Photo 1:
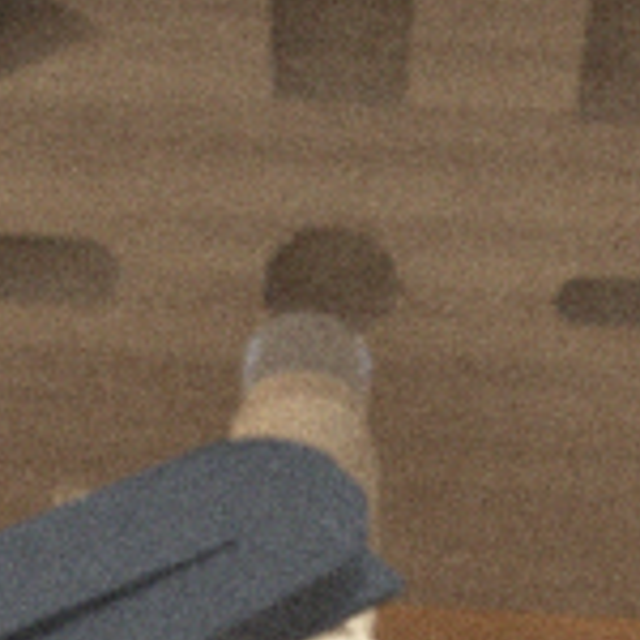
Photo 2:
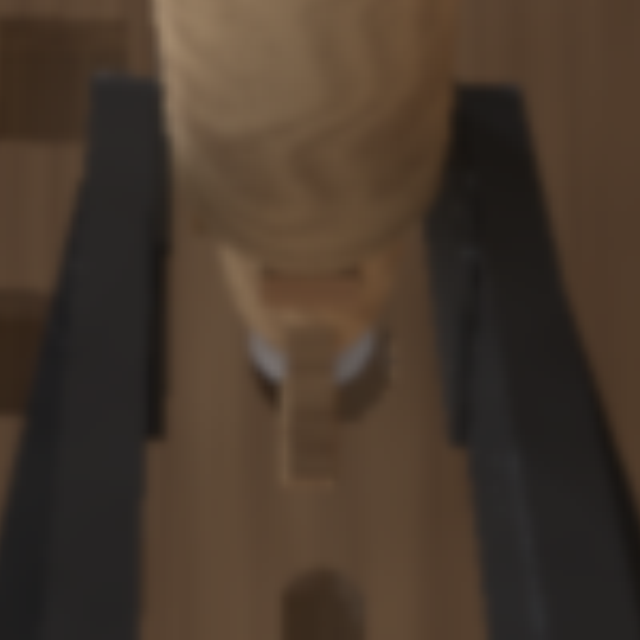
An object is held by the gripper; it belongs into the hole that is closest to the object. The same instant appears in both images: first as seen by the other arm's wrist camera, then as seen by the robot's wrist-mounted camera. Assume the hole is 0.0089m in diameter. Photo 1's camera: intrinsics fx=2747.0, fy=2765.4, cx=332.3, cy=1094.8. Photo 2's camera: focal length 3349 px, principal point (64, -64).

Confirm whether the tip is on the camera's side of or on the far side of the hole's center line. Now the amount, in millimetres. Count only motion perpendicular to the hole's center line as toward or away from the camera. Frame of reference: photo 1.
camera's side, 1.2 mm

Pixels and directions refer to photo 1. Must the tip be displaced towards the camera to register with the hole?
no
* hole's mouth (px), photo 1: (331, 286)
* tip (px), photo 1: (308, 361)
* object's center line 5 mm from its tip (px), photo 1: (304, 411)
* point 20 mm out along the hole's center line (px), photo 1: (315, 495)
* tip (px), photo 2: (310, 330)
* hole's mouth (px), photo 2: (323, 359)
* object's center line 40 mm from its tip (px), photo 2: (308, 85)
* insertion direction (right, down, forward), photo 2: [0.02, 0.42, 0.91]
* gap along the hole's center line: 9.1 mm
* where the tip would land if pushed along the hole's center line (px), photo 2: (304, 374)
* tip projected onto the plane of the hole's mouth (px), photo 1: (316, 269)

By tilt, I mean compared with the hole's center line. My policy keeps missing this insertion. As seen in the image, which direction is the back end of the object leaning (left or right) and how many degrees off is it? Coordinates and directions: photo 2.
Left, 3 degrees

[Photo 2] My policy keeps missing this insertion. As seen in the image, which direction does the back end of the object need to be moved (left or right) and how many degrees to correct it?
Right, 3 degrees

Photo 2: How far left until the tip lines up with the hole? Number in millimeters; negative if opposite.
-1.1
